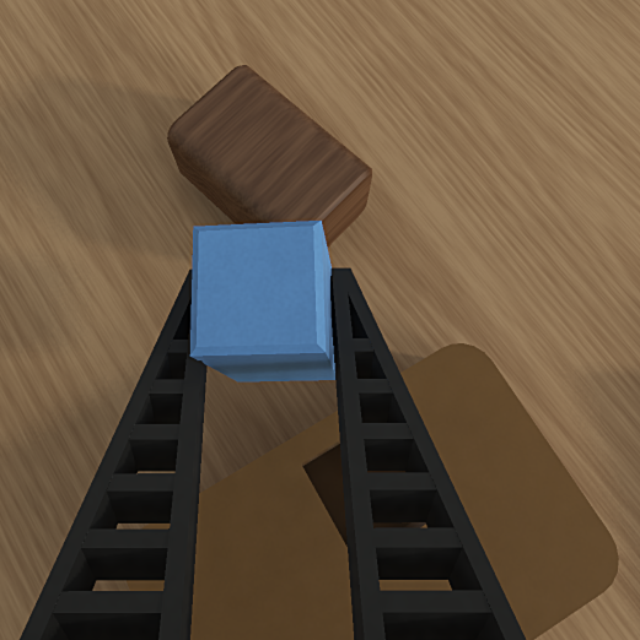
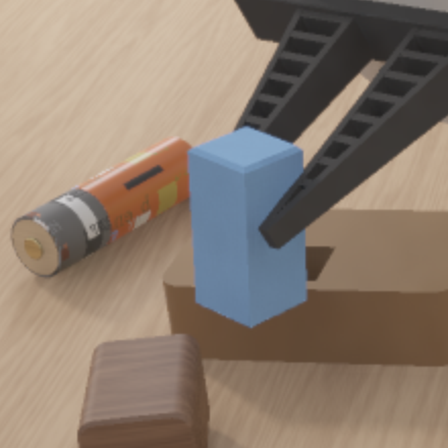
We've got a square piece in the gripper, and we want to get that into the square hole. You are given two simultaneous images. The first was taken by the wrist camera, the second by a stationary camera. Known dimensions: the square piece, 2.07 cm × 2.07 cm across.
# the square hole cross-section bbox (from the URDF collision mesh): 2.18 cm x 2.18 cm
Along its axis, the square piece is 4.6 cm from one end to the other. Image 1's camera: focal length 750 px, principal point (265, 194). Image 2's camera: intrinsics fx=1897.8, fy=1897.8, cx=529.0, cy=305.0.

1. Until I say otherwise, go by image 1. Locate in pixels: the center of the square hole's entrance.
(375, 485)
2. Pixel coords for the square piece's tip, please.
(287, 331)
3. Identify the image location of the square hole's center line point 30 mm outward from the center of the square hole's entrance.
(390, 483)
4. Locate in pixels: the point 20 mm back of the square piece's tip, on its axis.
(276, 314)
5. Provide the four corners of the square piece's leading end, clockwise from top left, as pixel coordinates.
(244, 290), (329, 287), (332, 374), (244, 376)
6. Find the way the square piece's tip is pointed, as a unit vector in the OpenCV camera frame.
[0.13, 0.32, 0.94]
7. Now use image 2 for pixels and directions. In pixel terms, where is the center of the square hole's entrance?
(289, 262)
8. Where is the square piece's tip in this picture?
(251, 304)
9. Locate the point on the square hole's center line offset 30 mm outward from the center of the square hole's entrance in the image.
(276, 165)
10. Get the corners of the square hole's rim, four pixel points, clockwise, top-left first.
(263, 245), (336, 247), (316, 280), (241, 279)
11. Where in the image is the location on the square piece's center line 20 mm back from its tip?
(249, 237)
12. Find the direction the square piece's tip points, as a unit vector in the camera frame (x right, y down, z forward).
[-0.03, 0.88, 0.47]
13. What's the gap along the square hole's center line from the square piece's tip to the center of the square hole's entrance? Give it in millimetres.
5 mm
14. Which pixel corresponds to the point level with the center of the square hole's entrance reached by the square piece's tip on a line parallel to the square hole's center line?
(253, 320)
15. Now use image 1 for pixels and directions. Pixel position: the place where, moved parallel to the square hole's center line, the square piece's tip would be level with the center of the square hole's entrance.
(288, 335)
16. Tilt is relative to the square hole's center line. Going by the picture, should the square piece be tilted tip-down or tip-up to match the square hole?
tip-down
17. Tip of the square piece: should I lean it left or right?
Left.
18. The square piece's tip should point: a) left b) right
a
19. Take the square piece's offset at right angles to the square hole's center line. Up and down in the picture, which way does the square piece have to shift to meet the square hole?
Down
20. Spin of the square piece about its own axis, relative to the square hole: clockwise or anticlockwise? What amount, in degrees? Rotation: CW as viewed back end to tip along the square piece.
29 degrees clockwise
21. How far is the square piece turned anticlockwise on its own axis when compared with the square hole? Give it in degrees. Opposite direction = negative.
-29
